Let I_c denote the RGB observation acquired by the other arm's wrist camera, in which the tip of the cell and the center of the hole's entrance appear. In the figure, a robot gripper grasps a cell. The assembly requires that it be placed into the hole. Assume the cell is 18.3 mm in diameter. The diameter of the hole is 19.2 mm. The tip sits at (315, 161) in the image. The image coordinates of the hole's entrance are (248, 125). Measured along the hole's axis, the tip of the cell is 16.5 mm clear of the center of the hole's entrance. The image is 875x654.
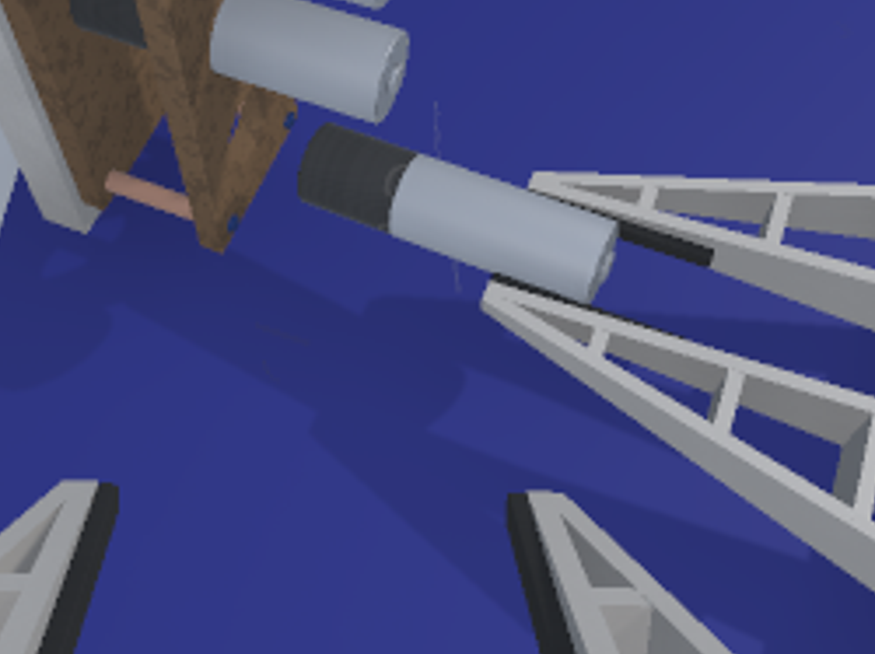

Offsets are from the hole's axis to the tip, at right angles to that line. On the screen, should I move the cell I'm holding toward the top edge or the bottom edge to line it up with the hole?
top
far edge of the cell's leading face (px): (329, 166)
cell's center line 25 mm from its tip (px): (420, 199)
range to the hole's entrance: 25.7 cm
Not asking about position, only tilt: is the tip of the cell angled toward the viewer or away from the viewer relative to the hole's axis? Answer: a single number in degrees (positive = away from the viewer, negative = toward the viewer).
5.8
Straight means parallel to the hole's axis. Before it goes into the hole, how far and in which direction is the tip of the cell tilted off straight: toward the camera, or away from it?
5.8° away from the camera
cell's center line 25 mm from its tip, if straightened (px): (423, 197)
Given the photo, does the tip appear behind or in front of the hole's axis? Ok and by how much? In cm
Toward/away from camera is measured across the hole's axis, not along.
Unclear from this view: probably between 0.5 cm in front and 0.5 cm behind. A closer look or another angle would help.
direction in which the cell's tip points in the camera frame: [-0.88, -0.33, 0.34]
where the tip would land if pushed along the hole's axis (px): (247, 138)
